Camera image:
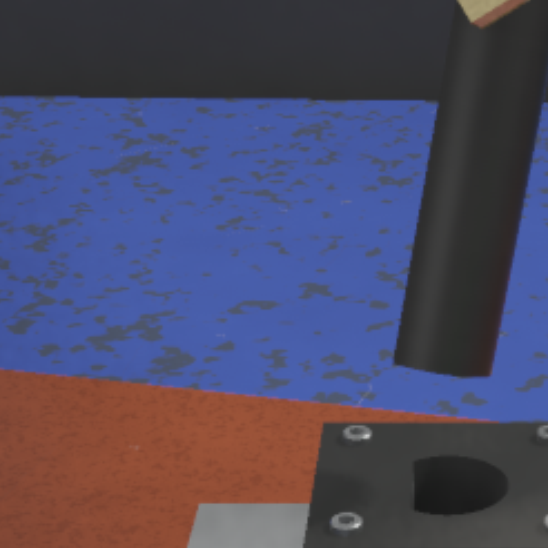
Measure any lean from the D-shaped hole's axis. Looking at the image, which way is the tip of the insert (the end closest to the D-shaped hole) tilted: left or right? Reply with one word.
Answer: left
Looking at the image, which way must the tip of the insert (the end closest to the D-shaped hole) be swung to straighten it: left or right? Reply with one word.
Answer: right
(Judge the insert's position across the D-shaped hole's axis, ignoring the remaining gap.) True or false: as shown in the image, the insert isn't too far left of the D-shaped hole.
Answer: False
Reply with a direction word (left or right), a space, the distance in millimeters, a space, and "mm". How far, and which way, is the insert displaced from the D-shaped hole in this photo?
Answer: left 2.1 mm
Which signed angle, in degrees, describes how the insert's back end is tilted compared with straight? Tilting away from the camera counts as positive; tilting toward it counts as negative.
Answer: +17°
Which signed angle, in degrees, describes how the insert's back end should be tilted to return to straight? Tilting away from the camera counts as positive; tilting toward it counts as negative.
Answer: -17°
